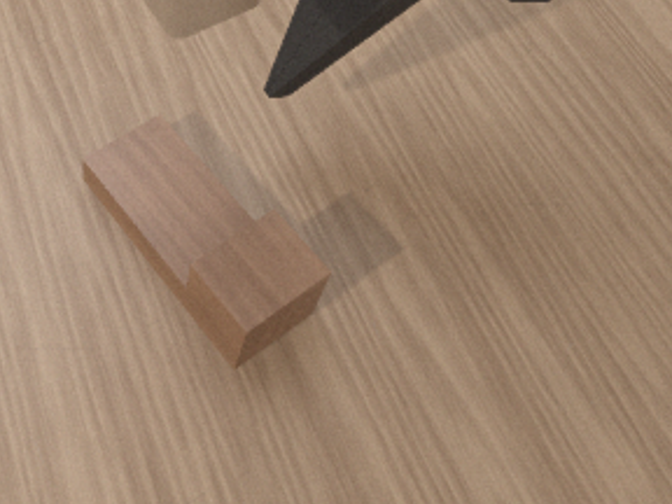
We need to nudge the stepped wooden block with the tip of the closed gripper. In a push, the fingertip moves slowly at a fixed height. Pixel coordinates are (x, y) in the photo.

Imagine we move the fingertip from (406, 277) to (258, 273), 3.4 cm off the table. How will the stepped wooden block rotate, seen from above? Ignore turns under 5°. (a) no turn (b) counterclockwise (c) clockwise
c
